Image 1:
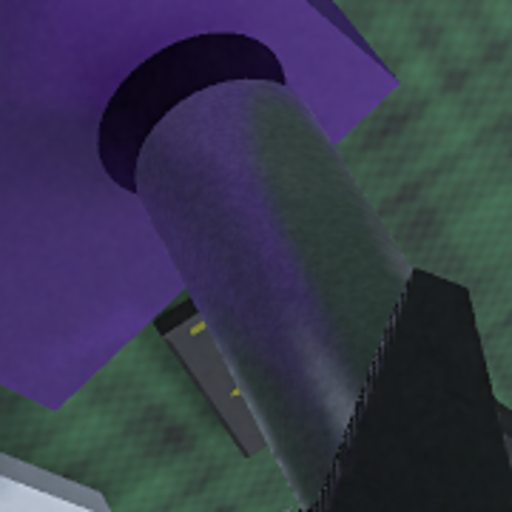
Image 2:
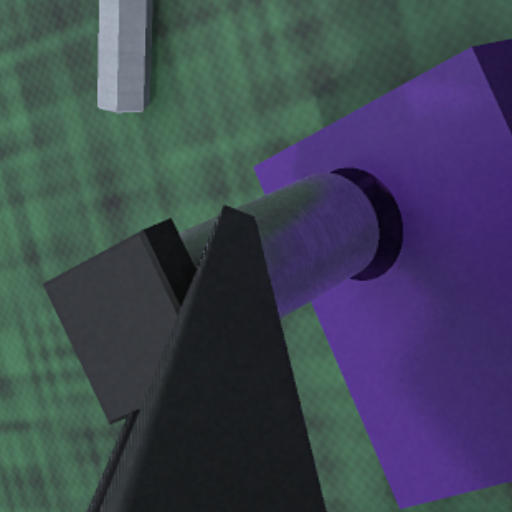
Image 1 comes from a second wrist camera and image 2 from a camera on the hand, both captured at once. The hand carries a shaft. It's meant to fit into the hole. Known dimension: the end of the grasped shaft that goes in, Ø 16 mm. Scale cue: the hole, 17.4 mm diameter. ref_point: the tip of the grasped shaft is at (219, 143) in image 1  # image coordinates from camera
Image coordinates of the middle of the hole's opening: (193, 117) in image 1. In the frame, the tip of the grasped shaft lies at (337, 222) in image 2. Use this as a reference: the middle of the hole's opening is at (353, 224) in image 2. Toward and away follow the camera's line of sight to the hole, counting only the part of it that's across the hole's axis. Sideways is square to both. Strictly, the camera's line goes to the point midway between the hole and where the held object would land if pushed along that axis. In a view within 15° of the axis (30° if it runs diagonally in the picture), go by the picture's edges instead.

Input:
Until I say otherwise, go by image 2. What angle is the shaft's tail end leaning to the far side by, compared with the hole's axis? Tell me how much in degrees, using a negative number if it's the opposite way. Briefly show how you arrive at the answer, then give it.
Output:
If it were straight, the shaft would be seen about 37° from end-on
It's seen about 35° from end-on
Its tail end leans 37 - 35 = 2° to the near side, so its tip points to the far side
So: -2

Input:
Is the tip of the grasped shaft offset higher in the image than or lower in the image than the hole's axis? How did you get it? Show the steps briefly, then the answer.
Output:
Tip at (337, 222), hole at (353, 224)
Gap along the axis ≈ 3.1 mm
Pushed straight in, it lands at (349, 217)
Its miss has a component of 7.8 px toward the top of the picture
Scale that way ≈ 6.67 px/mm
Offset = 7.8 / 6.67 = 1.2 mm
So: higher

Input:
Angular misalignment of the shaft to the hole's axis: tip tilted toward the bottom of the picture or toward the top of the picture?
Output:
up
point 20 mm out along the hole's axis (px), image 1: (299, 268)
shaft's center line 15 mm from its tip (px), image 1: (284, 256)
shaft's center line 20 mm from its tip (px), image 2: (262, 260)
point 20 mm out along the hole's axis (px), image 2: (271, 254)
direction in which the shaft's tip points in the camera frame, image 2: [0.57, -0.24, 0.79]
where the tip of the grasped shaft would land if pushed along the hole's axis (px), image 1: (203, 121)

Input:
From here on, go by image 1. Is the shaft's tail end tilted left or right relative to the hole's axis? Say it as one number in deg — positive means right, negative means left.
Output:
-4
